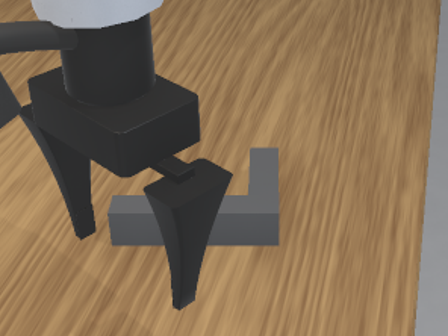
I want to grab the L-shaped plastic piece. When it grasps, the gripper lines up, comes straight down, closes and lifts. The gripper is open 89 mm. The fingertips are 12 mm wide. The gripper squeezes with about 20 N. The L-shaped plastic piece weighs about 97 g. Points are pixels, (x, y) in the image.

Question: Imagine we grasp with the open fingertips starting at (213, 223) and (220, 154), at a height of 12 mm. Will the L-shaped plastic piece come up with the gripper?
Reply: No.
